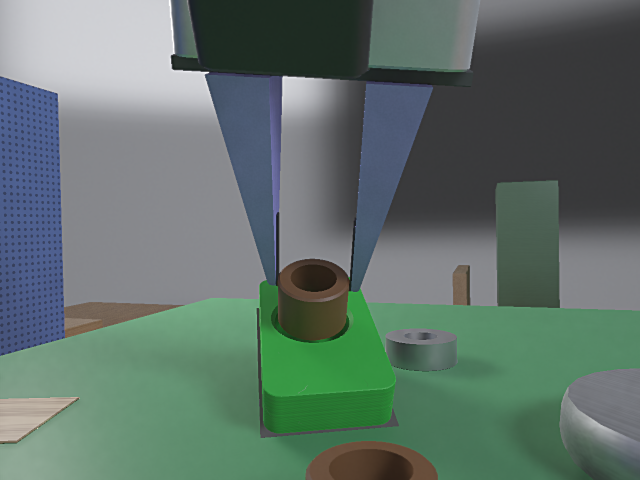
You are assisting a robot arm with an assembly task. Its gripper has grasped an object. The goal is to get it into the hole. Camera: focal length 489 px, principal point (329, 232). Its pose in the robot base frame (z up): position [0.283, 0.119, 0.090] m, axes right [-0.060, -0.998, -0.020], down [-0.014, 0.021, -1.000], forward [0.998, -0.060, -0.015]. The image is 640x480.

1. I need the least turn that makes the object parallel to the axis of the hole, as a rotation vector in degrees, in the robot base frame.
[0, 6, 0]
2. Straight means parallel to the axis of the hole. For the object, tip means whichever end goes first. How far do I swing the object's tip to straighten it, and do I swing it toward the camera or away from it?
6°, toward the camera
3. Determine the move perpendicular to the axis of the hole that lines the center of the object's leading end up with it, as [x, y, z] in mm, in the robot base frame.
[2.0, -0.2, 0.9]
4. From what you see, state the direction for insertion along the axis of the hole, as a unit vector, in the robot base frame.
[0.41, 0.04, -0.91]
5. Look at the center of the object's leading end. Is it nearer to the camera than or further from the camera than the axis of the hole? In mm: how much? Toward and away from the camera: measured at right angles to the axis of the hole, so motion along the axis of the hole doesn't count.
Nearer, 2.2 mm
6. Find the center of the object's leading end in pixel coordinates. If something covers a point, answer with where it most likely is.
(312, 316)
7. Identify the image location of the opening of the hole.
(312, 317)
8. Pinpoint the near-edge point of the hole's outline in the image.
(311, 340)
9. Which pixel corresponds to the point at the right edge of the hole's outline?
(349, 318)
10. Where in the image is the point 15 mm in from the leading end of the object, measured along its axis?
(313, 293)
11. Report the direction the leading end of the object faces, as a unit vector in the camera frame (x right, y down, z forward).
[-0.05, 0.86, 0.51]
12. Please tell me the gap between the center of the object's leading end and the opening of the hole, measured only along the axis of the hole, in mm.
2.1 mm
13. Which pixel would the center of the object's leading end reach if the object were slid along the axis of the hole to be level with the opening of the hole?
(312, 319)
